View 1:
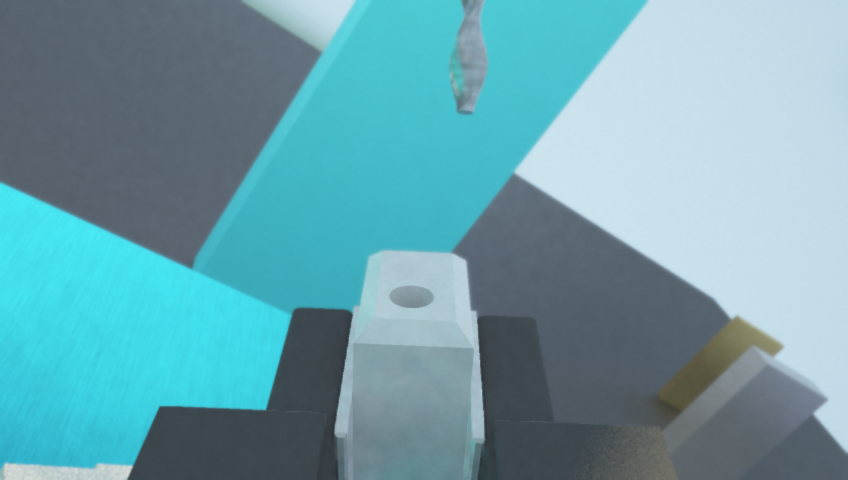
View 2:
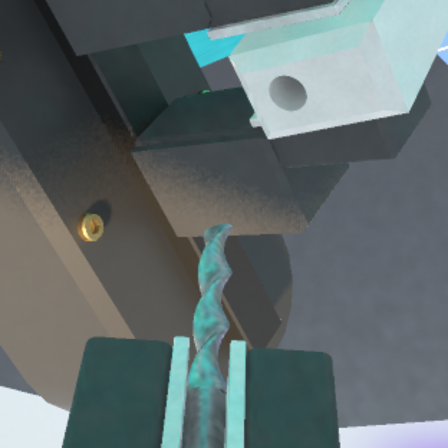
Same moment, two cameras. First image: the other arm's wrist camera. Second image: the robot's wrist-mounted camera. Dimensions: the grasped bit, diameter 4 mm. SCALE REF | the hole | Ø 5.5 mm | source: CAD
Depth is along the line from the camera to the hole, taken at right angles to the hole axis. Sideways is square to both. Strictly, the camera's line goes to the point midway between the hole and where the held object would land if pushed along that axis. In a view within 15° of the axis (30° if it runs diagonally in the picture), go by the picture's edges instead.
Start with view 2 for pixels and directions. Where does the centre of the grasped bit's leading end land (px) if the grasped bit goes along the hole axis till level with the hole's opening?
x=283, y=126
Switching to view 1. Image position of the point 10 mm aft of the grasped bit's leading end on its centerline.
x=472, y=15
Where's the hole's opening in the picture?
x=411, y=296
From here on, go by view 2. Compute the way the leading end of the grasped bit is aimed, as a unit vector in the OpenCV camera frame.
[0.02, -0.55, 0.83]
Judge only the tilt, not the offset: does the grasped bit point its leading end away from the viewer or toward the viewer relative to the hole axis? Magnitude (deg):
Away, 16°
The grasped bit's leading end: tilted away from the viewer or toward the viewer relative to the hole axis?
Away
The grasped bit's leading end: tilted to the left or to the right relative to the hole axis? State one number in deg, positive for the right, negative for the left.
-15
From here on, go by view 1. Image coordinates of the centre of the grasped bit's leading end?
x=465, y=112
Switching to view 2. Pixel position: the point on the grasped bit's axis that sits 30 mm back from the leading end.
x=206, y=397
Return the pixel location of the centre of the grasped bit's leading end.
x=217, y=231
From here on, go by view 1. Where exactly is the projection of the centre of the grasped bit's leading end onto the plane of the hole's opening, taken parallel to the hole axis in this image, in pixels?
x=451, y=309
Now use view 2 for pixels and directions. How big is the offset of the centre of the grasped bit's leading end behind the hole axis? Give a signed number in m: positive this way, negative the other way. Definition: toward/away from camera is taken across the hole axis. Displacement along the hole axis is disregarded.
0.005
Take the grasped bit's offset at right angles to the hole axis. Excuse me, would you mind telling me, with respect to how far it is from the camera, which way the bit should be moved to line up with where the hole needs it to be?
Nearer the camera
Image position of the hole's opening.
x=287, y=93
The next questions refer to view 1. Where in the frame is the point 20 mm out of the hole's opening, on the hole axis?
x=418, y=139
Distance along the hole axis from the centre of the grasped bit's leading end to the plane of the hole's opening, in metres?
0.024 m
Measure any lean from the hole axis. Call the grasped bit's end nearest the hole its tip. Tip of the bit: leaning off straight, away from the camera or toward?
Toward
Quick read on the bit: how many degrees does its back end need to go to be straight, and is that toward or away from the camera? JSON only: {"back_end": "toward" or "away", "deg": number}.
{"back_end": "toward", "deg": 22}
